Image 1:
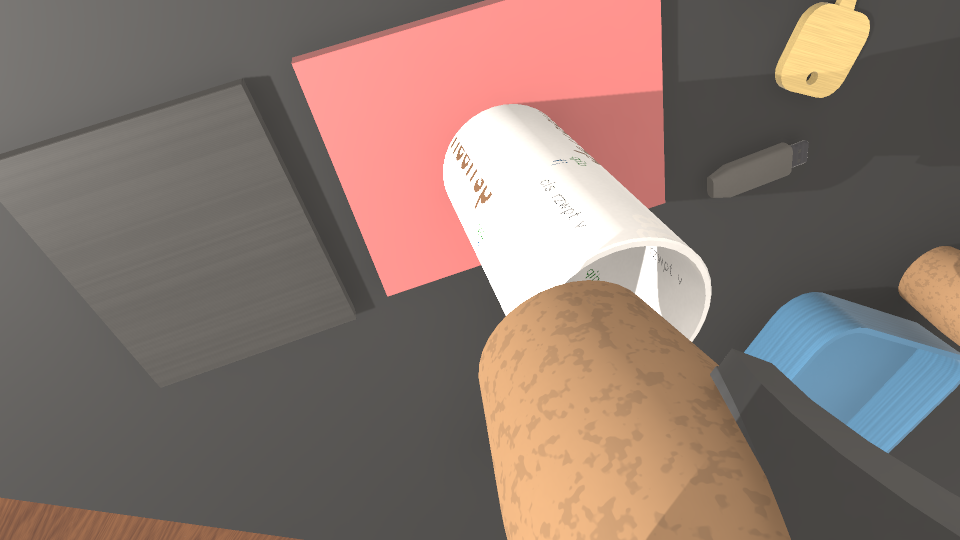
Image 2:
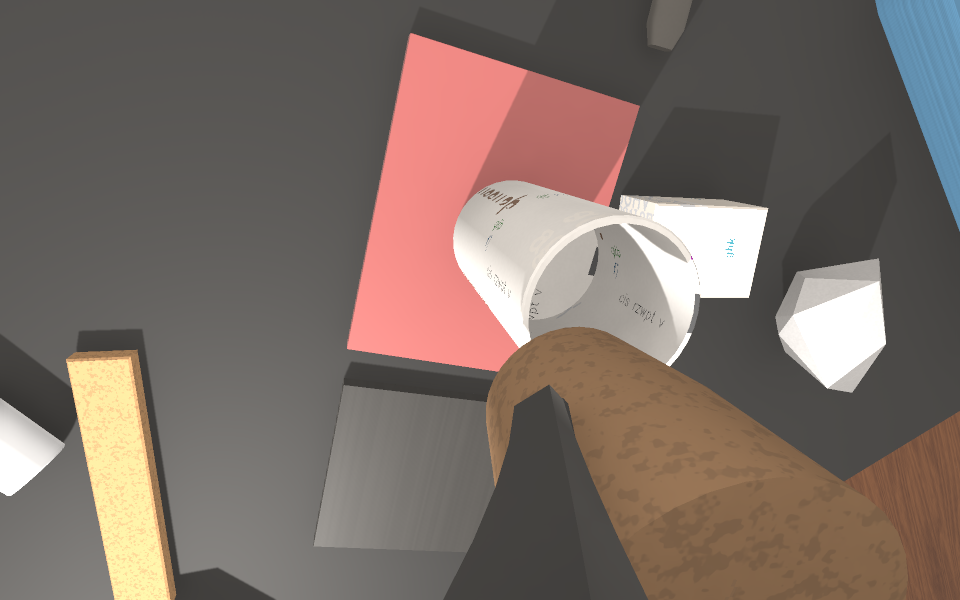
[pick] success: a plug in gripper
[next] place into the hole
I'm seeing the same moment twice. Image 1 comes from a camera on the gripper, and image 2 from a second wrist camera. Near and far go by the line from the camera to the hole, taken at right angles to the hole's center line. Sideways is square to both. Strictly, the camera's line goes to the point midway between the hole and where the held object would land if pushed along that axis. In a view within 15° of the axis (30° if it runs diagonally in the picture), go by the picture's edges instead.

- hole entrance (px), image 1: [621, 325]
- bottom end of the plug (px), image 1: [568, 358]
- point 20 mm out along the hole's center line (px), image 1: [680, 406]
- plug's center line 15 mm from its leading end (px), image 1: [610, 433]
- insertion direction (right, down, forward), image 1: [-0.26, -0.55, 0.80]
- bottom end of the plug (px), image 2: [568, 405]
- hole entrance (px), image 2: [614, 312]
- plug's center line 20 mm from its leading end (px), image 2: [619, 480]
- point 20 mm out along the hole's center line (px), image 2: [673, 354]
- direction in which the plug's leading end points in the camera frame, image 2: [-0.18, -0.30, 0.94]
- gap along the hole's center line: 13 mm
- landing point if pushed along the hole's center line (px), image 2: [543, 373]
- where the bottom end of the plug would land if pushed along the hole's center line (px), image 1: [540, 309]
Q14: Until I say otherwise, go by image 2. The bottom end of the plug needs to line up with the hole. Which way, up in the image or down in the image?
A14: up
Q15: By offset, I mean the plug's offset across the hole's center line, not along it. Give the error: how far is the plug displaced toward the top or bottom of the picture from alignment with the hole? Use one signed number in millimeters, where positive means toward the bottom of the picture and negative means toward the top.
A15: +17 mm
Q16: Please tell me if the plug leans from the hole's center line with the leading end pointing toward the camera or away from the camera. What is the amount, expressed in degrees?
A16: away, 1 degree
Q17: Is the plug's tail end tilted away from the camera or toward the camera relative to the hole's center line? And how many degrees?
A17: toward, 1 degree
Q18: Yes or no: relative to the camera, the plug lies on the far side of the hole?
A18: No
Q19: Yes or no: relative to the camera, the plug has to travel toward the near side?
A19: No
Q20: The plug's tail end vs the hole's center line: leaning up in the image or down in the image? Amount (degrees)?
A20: down, 2 degrees
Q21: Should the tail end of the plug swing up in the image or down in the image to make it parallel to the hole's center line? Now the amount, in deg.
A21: up, 2 degrees
